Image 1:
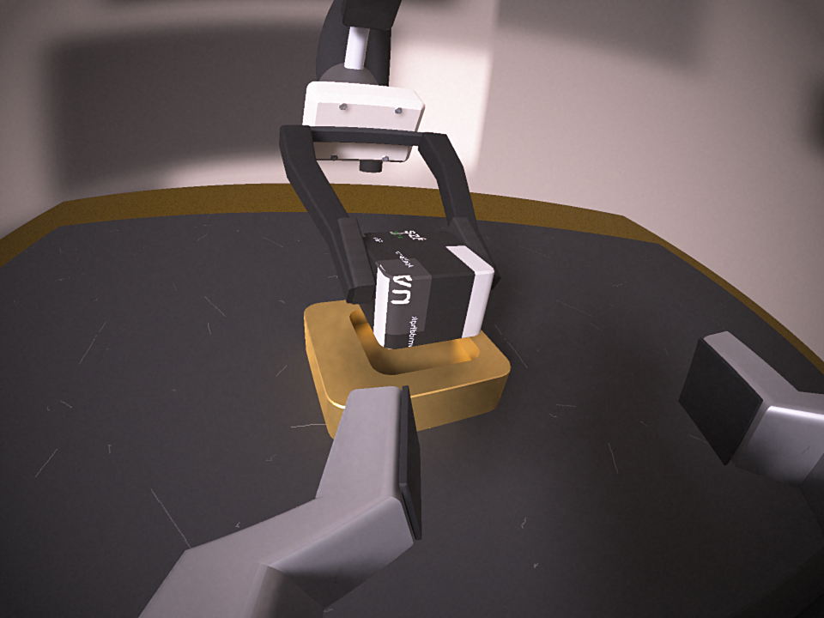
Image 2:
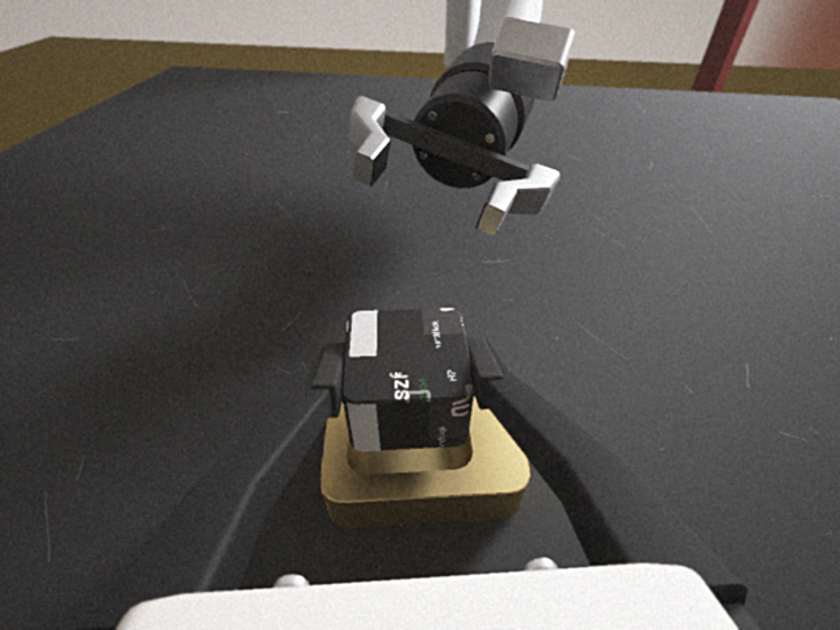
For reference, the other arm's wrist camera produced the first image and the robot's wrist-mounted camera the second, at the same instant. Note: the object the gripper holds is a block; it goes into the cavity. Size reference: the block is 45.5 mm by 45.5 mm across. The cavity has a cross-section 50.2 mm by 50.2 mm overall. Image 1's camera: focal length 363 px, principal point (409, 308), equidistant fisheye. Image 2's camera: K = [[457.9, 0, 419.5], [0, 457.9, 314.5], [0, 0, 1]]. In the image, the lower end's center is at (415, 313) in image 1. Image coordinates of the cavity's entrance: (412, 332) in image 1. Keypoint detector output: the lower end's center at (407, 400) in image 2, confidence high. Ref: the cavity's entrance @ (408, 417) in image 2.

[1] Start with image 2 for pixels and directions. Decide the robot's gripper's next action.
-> It's lined up and straight, so guide it straight in.

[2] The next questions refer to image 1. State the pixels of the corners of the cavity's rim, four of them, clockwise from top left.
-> (346, 310), (437, 300), (486, 357), (376, 378)

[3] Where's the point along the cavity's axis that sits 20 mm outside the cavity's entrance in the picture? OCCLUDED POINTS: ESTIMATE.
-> (417, 295)

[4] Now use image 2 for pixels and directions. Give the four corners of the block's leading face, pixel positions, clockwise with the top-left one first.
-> (356, 362), (454, 358), (468, 445), (351, 451)

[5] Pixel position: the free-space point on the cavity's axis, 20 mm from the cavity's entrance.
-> (407, 387)

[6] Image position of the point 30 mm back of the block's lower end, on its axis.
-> (406, 350)

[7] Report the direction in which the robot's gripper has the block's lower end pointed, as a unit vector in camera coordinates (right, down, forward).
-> [0.00, 0.73, 0.68]

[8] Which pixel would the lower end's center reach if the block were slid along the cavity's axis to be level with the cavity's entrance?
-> (408, 416)

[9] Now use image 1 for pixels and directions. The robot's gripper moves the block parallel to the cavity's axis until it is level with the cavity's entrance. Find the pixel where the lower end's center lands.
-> (412, 333)
